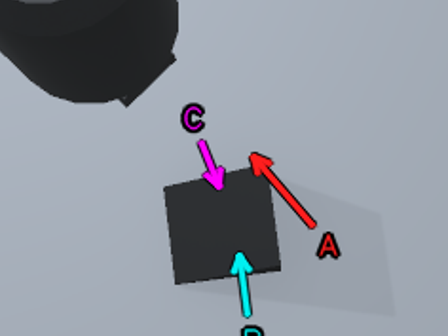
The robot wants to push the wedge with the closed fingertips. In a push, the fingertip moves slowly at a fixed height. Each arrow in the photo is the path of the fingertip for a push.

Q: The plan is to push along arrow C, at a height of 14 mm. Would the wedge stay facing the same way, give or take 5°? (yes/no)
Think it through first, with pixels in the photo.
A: The push goes from [201, 142] to [218, 186].
In the photo, it goes mostly down.
The center of mass is at [235, 224].
The push's line passes through the center of mass.
Pushing down, through the center of mass, slides it with almost no turn.
Answer: yes
